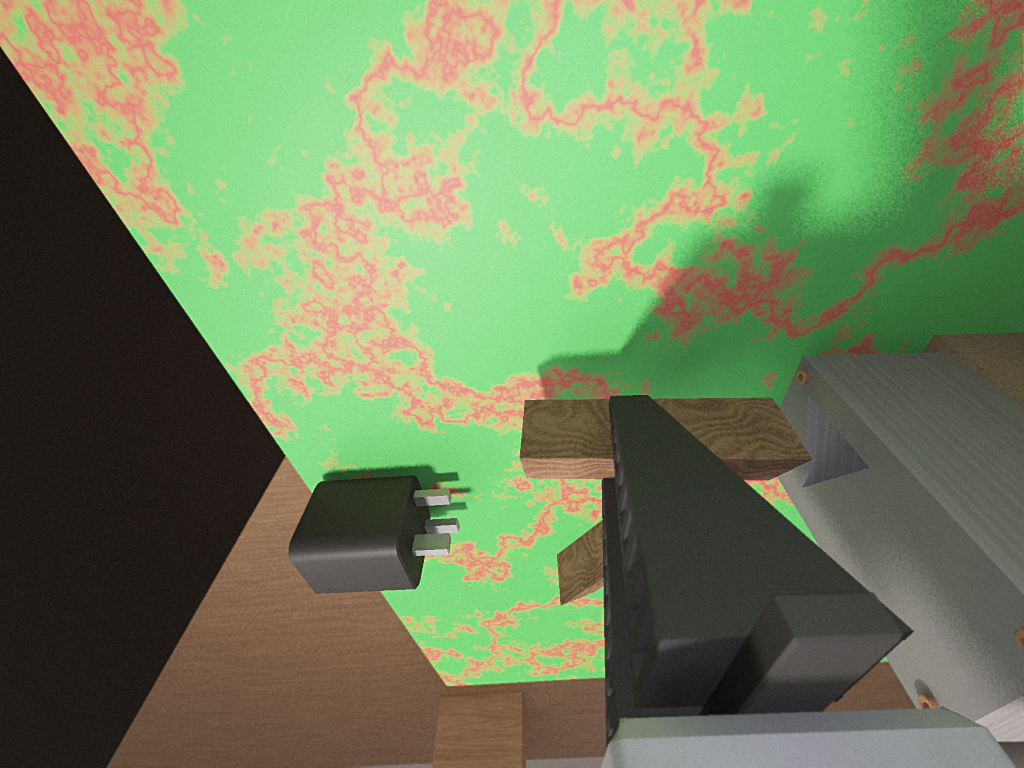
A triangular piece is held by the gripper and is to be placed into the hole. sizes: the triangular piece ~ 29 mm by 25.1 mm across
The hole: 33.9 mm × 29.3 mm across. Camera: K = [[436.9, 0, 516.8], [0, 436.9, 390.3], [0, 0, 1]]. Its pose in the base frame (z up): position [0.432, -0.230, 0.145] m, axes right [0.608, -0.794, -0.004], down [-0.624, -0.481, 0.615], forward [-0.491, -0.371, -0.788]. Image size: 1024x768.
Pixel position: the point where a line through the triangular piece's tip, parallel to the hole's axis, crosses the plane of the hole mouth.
(833, 444)

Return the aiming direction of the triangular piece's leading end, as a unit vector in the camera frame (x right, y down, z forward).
[1.00, -0.01, -0.10]

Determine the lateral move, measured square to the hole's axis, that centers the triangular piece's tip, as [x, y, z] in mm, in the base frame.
[-3.5, -2.9, -2.2]

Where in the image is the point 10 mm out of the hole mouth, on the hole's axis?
(793, 450)

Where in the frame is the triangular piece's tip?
(783, 445)

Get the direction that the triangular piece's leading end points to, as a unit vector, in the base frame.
[0.66, -0.75, 0.07]

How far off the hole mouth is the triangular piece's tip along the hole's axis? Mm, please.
16 mm

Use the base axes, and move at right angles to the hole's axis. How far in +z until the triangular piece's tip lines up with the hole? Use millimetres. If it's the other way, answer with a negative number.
-2

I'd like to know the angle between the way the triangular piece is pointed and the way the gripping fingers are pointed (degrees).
95 deg

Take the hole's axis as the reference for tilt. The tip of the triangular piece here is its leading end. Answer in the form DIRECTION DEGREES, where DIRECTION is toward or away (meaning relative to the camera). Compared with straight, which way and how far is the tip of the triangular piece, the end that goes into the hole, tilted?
toward 4

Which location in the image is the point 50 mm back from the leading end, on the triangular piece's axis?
(625, 445)

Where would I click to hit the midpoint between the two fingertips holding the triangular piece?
(623, 430)

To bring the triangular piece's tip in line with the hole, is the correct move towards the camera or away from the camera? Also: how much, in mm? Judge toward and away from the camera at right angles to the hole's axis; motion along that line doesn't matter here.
Away, 5 mm

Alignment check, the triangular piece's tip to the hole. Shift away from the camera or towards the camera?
Away

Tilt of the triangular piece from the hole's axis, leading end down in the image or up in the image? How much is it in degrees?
Down, 1 deg

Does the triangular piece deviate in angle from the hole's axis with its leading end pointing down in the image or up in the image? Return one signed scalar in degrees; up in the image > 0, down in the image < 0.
-1

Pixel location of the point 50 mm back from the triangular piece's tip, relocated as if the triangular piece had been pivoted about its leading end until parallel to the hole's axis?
(627, 448)

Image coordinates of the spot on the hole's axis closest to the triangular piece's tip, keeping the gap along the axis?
(775, 450)

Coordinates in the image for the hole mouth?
(823, 449)
